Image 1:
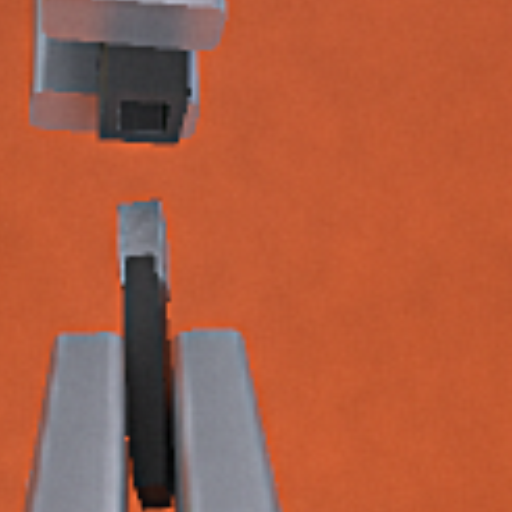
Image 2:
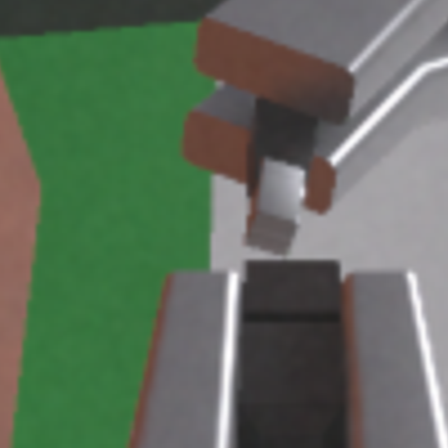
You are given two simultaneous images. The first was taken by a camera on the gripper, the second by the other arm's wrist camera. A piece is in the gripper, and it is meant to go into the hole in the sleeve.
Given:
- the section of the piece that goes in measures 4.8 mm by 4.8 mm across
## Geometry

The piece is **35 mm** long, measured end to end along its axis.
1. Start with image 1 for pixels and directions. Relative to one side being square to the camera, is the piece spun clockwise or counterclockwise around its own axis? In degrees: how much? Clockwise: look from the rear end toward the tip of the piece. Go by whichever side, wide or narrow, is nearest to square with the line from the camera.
Unclear from this view: probably between 1° clockwise and 36° counterclockwise. I'd look again from closer, or from another side.

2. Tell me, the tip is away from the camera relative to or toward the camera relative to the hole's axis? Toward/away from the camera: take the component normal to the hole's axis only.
Away

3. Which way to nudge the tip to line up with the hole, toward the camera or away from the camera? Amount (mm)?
Toward, 2.0 mm

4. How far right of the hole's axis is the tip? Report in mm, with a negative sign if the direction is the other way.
-0.4

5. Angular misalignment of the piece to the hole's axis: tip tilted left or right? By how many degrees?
Left, 1°

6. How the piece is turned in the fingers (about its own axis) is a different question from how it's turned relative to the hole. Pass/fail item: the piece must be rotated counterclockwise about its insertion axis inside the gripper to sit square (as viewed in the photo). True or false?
False

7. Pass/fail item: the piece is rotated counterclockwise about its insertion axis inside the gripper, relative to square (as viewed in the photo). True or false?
True

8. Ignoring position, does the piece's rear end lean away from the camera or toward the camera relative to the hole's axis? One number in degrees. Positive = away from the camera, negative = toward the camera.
-3

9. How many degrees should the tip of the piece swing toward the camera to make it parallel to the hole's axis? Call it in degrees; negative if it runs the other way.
3
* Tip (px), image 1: (142, 213)
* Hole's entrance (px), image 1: (143, 118)
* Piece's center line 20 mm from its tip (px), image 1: (148, 370)
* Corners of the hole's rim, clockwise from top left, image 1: (122, 101), (171, 105), (163, 134), (116, 130)
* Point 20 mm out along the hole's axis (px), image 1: (146, 269)
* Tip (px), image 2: (271, 234)
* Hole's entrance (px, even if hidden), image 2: (291, 298)
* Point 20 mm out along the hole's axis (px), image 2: (291, 191)
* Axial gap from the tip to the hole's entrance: 11.6 mm
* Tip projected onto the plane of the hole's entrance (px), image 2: (270, 298)
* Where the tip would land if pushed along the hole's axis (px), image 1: (140, 129)
